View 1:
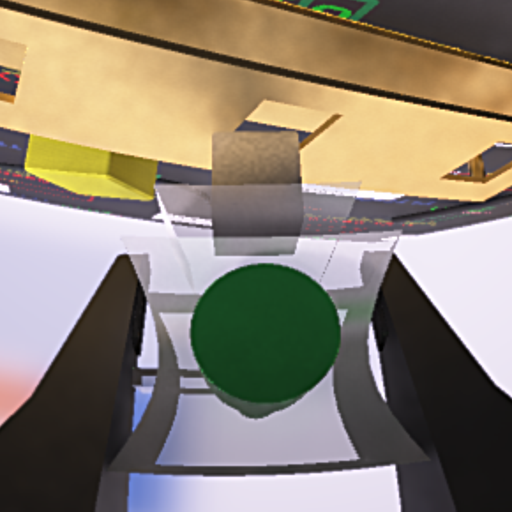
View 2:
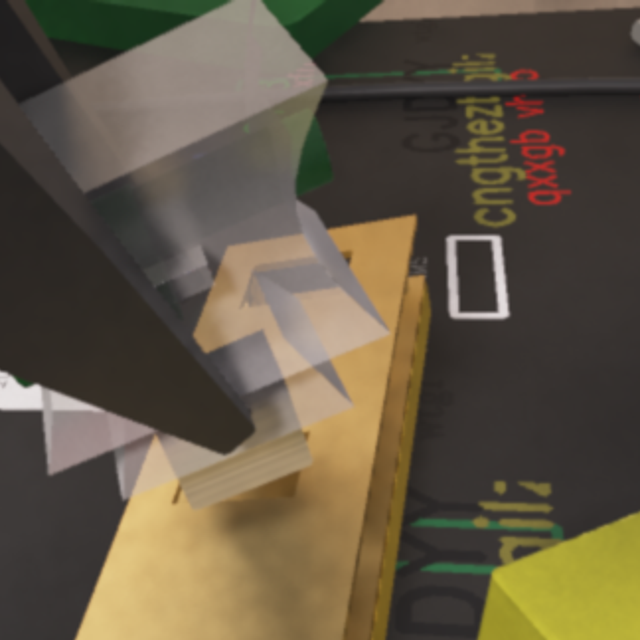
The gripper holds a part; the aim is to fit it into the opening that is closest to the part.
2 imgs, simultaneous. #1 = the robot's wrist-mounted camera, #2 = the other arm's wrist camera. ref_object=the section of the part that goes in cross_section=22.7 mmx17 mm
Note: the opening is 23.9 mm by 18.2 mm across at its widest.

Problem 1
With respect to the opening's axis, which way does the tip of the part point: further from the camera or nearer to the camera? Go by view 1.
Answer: Further
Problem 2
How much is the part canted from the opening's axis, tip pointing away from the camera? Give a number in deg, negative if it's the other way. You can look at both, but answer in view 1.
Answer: +3
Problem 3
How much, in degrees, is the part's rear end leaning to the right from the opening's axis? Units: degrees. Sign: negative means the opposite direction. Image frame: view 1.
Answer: 0
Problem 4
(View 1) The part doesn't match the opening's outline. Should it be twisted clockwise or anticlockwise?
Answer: clockwise
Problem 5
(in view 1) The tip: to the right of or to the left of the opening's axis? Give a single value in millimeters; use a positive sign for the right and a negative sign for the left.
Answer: -5
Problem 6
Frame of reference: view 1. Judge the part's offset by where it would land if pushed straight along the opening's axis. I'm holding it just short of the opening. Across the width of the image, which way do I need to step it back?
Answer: To the right.
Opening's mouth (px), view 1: [278, 132]
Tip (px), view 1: [253, 156]
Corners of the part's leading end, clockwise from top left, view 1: [214, 131], [295, 130], [287, 177], [217, 178]
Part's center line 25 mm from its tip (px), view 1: [256, 267]
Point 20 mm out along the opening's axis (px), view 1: [282, 219]
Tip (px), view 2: [244, 461]
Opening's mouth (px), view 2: [241, 467]
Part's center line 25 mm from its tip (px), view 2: [198, 350]
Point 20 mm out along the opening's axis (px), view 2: [212, 382]
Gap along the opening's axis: 5 mm
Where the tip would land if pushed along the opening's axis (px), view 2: [251, 483]
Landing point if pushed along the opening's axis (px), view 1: [253, 134]
